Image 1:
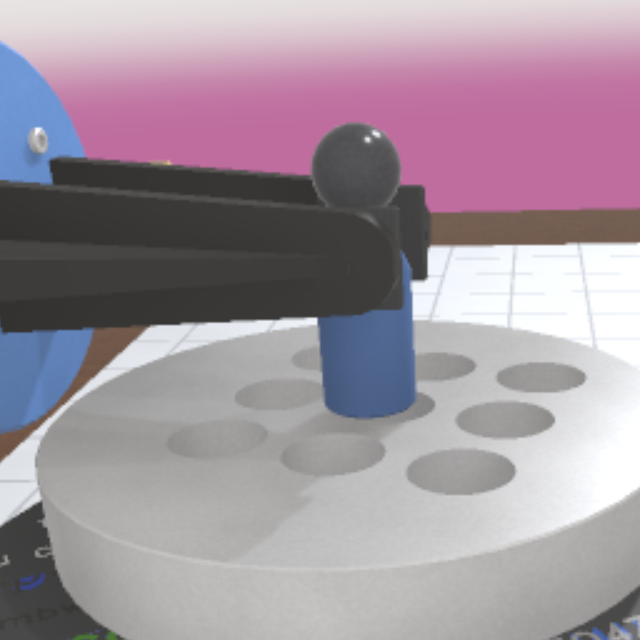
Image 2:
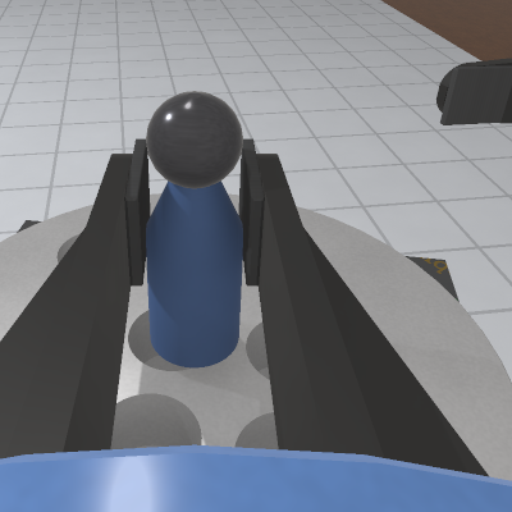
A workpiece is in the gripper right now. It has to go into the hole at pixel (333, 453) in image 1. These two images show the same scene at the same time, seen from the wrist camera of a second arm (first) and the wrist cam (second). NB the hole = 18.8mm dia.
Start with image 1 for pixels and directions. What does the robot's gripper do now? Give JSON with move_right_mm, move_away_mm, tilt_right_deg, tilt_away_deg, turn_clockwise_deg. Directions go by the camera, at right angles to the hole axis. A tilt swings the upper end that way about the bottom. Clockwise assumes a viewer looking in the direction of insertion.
{"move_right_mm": -7.6, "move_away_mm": -18.3, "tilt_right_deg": 0, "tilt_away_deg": 0, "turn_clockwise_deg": 0}
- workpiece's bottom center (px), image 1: (370,402)
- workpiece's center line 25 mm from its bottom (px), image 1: (362,275)
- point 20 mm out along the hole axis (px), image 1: (324,347)
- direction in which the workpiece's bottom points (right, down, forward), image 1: [0.04, 0.90, 0.43]
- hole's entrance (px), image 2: (292,349)
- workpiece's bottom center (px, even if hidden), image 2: (194,334)
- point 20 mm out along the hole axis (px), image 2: (301,270)
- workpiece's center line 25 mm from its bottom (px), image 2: (194,233)
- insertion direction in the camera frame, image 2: [0.00, 0.87, 0.48]
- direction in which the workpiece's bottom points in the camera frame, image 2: [0.00, 0.87, 0.48]
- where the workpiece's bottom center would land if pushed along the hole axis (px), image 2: (194,343)
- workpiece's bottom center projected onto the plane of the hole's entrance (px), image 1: (371,413)
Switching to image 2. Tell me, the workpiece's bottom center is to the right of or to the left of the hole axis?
left
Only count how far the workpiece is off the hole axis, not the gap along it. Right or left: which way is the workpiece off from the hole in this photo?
It's off to the left.
